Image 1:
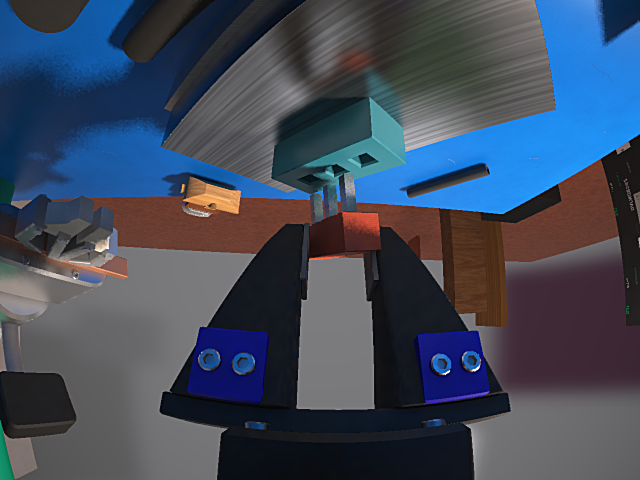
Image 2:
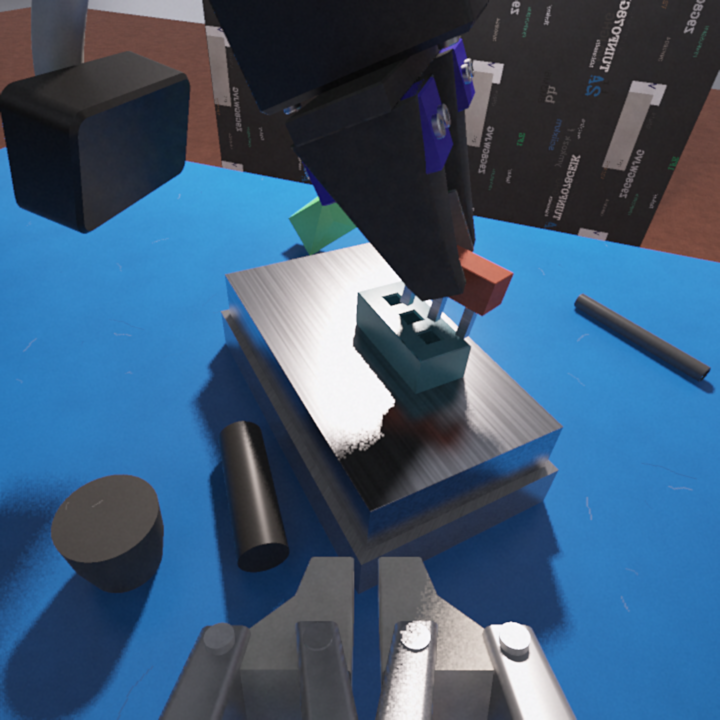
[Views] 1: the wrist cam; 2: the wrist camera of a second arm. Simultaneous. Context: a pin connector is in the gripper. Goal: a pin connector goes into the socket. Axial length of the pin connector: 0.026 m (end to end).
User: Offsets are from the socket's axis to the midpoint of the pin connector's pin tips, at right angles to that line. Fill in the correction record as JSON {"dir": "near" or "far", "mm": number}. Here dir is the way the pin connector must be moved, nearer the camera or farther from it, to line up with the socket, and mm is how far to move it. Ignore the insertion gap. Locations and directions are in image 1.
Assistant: {"dir": "near", "mm": 7.9}

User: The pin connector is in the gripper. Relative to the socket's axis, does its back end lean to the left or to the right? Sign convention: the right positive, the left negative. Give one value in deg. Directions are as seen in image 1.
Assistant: 6

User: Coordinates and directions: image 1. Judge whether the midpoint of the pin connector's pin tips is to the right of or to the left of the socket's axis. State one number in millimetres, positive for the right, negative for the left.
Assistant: -1.9

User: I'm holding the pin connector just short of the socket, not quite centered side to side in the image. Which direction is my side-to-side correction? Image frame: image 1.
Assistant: Rightward.

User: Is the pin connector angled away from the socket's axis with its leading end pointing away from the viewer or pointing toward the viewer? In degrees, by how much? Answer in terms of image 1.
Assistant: 7° toward

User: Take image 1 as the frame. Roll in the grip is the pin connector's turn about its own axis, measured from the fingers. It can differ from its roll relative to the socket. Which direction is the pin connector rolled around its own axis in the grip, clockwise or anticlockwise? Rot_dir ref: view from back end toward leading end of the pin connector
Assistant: clockwise

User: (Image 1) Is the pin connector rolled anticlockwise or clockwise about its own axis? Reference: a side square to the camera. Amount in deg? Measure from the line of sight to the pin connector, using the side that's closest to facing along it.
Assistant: 29° clockwise

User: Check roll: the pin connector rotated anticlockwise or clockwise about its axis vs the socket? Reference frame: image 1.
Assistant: anticlockwise

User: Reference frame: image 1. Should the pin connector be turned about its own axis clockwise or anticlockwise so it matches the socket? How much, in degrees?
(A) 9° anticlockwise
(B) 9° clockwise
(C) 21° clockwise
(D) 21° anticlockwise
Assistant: C

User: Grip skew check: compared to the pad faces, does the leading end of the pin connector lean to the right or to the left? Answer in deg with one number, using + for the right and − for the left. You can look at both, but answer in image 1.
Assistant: -6
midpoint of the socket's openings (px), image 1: (334, 170)
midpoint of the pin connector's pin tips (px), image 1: (329, 186)
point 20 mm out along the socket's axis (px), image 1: (334, 226)
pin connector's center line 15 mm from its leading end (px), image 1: (332, 226)
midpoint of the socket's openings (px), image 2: (411, 316)
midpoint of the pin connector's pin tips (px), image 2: (433, 318)
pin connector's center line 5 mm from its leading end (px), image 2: (437, 306)
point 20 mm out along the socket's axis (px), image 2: (418, 268)
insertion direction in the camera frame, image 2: [-0.05, 0.75, 0.66]
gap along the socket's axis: 2.3 mm
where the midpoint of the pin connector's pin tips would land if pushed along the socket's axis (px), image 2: (432, 323)
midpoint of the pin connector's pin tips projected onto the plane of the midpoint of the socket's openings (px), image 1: (329, 180)
